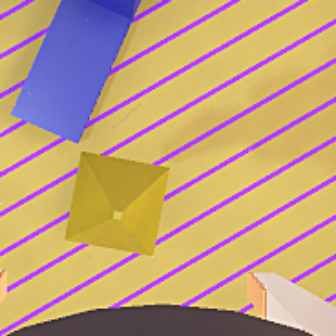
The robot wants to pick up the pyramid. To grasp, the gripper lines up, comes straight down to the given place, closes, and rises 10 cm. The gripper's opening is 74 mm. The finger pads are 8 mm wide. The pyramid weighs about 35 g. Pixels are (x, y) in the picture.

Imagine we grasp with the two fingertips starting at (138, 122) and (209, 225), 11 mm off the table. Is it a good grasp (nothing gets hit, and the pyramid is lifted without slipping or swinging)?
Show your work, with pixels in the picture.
Way in: clear.
Between the pads: nothing. They close 7 mm short of it.
Answer: No
